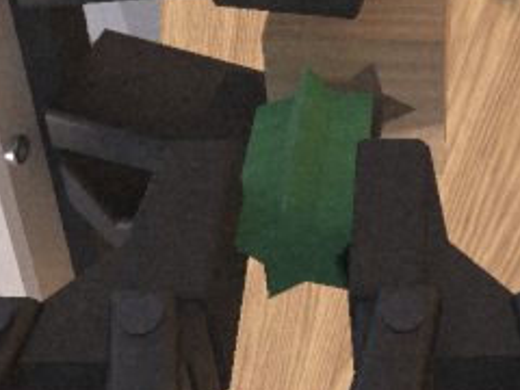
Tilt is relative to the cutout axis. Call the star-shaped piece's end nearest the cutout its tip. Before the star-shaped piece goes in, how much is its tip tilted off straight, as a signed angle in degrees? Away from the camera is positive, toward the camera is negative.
+5°
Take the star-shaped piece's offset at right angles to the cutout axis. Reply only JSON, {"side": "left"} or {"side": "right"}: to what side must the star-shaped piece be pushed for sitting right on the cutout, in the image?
{"side": "right"}
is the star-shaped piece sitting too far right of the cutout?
no
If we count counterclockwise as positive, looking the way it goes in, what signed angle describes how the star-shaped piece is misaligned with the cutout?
25°
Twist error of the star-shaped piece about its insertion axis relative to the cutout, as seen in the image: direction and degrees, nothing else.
counterclockwise 25°
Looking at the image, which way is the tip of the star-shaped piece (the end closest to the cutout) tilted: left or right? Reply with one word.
left
